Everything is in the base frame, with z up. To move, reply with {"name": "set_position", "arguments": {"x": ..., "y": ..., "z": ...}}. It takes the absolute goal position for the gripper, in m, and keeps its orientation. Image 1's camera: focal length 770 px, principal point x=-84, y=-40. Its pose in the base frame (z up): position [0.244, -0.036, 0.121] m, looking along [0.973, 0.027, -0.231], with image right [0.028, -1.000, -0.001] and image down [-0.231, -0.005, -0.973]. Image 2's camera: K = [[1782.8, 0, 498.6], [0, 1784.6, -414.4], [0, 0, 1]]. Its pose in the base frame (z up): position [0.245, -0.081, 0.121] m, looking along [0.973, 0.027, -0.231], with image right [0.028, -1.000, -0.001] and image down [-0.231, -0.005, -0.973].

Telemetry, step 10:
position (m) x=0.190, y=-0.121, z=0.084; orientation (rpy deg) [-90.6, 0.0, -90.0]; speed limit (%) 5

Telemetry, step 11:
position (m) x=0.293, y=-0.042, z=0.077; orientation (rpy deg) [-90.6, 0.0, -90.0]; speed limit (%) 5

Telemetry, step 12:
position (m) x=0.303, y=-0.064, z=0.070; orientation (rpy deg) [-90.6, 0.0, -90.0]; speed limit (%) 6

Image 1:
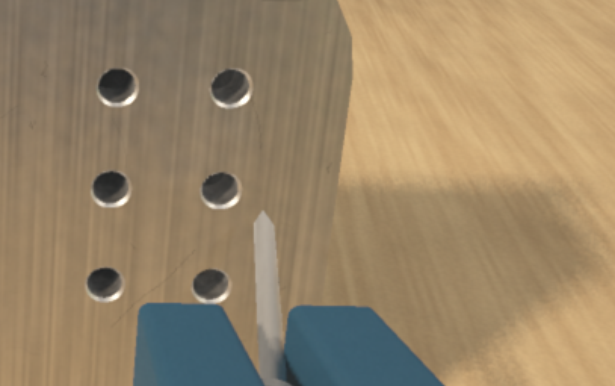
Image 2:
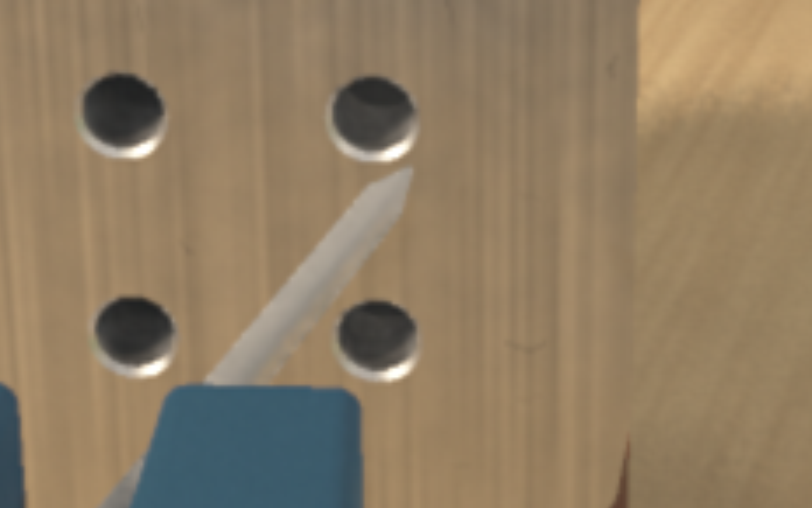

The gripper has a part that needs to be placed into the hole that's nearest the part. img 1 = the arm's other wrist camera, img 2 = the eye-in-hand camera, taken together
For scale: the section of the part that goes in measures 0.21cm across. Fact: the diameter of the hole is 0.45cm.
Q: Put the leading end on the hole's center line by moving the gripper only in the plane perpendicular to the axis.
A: {"name": "set_position", "arguments": {"x": 0.303, "y": -0.061, "z": 0.069}}
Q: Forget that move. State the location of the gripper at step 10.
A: x=0.190, y=-0.121, z=0.084
